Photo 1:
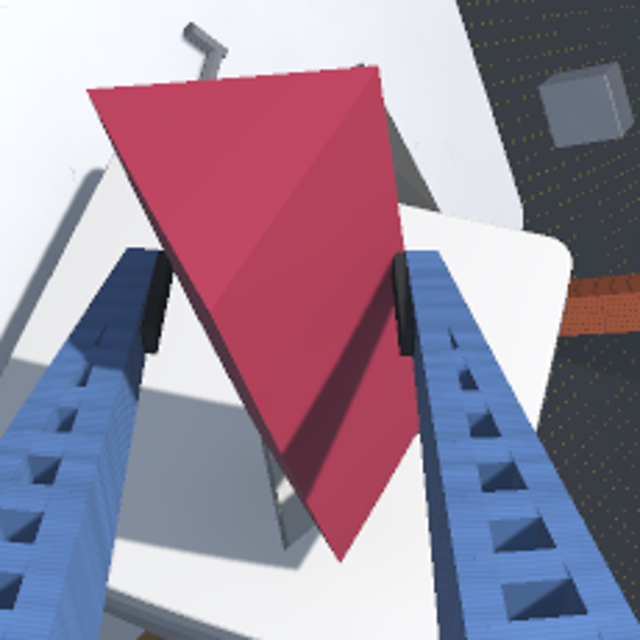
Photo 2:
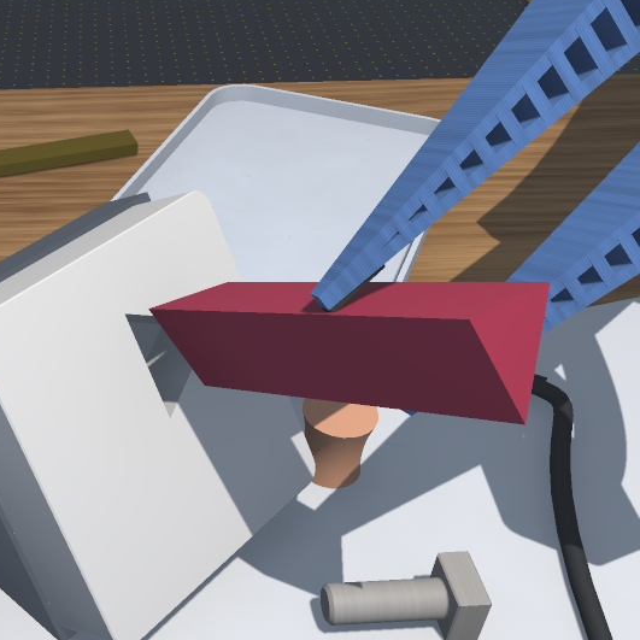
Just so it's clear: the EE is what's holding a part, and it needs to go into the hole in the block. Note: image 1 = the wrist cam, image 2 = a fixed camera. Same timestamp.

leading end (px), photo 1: (339, 467)
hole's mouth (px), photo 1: (318, 454)
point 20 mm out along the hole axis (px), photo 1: (311, 420)
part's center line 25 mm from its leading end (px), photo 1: (320, 416)
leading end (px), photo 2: (194, 325)
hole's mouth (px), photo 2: (170, 350)
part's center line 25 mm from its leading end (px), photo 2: (259, 329)
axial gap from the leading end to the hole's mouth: 9.7 mm
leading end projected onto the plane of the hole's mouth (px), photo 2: (171, 327)
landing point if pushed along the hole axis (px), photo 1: (342, 481)
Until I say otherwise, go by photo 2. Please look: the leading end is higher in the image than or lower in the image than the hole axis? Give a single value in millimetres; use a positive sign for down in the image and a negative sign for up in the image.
-6.9
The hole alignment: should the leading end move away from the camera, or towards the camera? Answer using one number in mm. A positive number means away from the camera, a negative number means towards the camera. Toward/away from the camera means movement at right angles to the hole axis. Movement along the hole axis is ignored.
-1.1
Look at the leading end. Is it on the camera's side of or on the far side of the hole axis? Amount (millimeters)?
1.1 mm to the far side
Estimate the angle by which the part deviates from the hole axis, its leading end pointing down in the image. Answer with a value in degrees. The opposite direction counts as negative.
-5
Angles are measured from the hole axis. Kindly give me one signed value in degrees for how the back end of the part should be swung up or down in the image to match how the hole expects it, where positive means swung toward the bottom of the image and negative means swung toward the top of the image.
-5°
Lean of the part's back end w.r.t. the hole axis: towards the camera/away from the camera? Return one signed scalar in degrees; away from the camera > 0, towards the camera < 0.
1
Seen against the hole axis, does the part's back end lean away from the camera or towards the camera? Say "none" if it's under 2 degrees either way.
none
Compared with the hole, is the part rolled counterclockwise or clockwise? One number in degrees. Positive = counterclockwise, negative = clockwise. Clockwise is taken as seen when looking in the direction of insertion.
18
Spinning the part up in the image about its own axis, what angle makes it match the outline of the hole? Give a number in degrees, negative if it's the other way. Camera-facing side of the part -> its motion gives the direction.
18
